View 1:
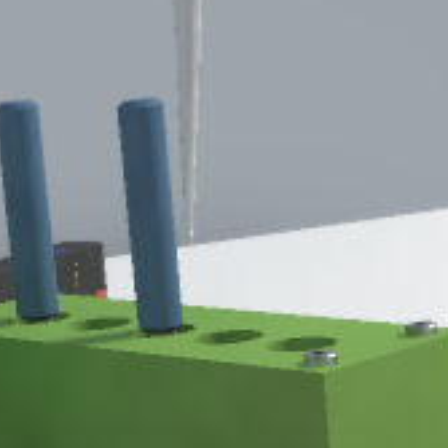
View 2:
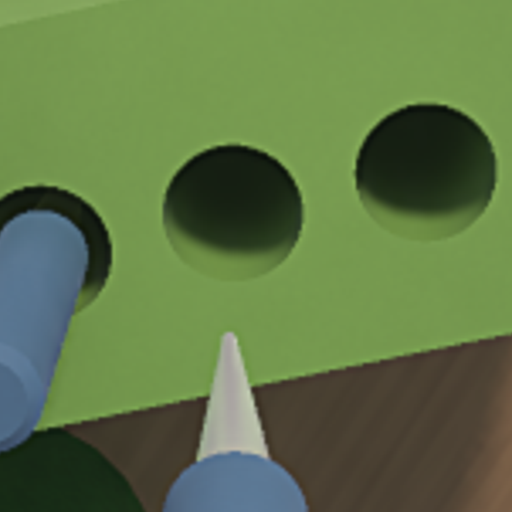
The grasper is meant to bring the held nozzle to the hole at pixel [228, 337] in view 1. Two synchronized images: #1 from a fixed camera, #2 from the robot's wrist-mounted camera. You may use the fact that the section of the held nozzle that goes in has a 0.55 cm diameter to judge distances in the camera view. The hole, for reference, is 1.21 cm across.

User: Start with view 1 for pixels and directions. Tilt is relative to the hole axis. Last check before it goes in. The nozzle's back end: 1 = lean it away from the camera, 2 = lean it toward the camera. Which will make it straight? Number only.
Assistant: 2
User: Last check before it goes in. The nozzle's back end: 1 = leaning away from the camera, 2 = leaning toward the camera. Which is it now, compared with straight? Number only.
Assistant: 1
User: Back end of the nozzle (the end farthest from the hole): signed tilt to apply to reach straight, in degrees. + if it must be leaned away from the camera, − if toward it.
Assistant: -2°
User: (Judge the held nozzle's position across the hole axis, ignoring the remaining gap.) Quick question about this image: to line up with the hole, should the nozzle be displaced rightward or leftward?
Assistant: It should be displaced rightward.
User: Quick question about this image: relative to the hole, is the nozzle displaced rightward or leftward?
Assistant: It's displaced leftward.
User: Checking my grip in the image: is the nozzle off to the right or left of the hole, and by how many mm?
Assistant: Left, 5 mm
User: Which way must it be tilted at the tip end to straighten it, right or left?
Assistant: right
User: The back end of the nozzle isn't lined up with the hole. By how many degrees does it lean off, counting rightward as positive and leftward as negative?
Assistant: +5°
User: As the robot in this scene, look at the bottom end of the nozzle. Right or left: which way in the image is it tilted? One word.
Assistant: left
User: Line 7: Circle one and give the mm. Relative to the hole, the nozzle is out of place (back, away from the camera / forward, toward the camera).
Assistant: Forward, toward the camera, 3 mm
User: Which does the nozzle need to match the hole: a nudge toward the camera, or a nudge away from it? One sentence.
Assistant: It needs a nudge away from the camera.
